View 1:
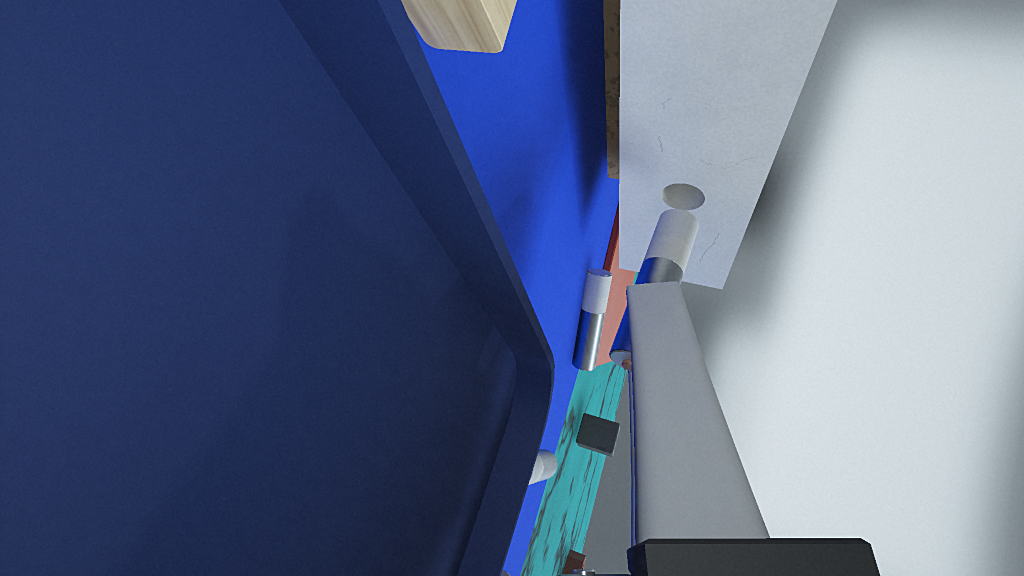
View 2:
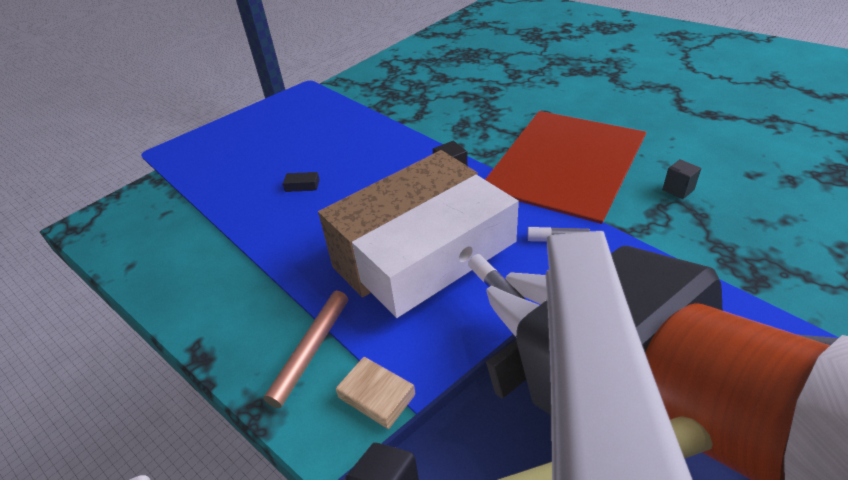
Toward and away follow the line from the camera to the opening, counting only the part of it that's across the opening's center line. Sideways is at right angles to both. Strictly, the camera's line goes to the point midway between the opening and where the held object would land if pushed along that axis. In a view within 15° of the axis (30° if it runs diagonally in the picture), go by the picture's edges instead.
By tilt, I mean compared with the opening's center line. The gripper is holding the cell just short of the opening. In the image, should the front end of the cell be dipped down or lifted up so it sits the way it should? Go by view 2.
down
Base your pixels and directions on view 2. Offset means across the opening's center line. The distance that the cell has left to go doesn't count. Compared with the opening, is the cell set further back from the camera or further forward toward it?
Further forward
